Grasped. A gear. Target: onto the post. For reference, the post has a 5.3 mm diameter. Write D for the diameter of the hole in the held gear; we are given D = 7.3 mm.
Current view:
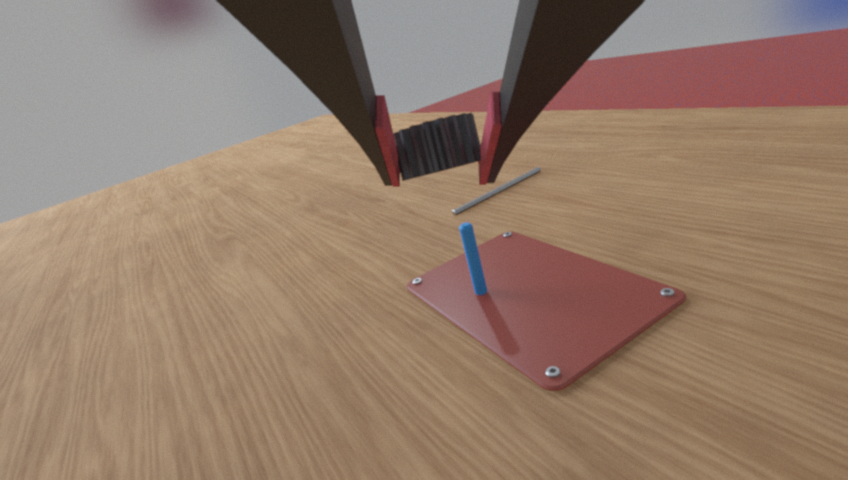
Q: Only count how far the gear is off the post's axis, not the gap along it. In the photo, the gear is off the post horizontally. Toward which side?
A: The left side
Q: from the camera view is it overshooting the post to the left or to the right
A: to the left
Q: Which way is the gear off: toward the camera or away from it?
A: Toward the camera, 17.5 mm.
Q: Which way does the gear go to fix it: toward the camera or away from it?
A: Away from the camera, 17.5 mm.
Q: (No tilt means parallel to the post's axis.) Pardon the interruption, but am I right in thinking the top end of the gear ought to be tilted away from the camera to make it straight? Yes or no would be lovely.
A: No
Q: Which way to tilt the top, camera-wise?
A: Toward the camera.
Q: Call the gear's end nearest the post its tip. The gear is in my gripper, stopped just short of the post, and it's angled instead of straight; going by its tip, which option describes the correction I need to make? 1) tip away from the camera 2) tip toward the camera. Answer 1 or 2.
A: 1
